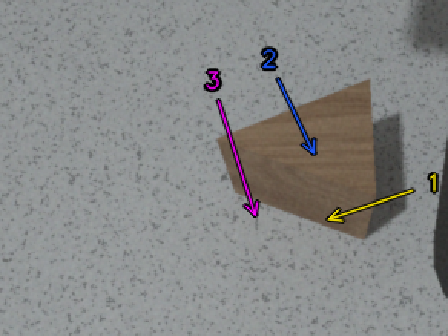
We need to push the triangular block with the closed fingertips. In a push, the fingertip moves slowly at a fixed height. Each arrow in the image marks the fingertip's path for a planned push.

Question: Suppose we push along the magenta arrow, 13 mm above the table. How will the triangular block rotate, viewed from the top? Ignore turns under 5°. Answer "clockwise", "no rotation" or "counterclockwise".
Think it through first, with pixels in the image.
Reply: The push goes from (218, 100) to (255, 215).
In the image, it goes mostly down.
The center of mass is at (320, 167). Projected to the push's height, it's at (320, 175).
The push's line passes left of the center of mass.
Pushing down, left of the center of mass, turns it counterclockwise.
Answer: counterclockwise
